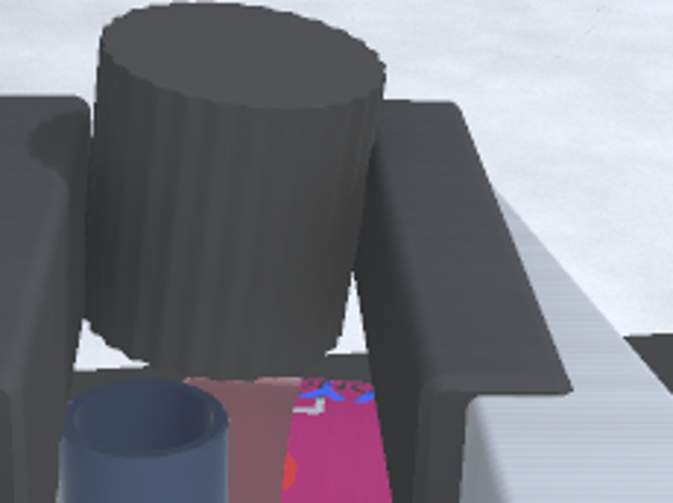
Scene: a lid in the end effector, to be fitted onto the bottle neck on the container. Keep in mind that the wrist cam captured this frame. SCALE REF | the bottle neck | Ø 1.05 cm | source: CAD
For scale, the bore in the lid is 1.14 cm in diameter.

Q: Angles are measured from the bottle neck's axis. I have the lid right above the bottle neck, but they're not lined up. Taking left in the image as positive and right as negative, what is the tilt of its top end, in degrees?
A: -6°
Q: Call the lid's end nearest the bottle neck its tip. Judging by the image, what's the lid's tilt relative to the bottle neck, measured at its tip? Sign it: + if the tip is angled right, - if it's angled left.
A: -6°
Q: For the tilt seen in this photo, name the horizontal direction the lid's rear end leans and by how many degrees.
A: Right, 6°
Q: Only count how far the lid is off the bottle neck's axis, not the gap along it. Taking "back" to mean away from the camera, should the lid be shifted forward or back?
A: forward
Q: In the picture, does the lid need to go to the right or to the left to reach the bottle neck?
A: It needs to go to the left.
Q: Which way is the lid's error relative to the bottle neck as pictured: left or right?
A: Right
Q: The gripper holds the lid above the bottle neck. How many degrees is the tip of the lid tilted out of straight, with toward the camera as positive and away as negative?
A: -5°
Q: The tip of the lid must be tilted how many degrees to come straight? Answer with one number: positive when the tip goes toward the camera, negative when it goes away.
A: +5°
